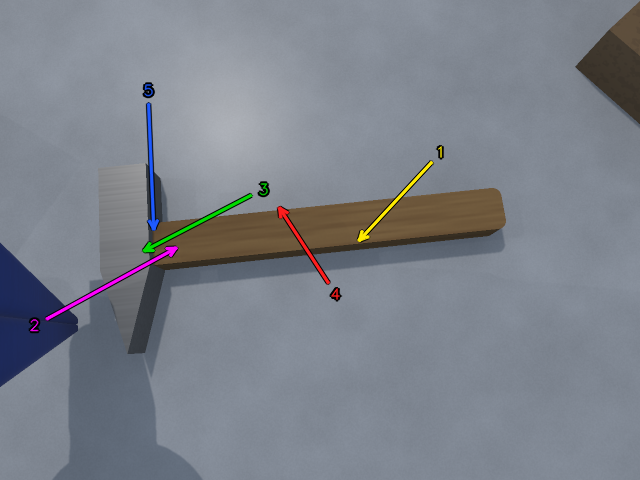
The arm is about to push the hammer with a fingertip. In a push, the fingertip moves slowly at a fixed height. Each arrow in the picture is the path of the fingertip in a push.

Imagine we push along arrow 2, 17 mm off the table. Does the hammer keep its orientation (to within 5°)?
No
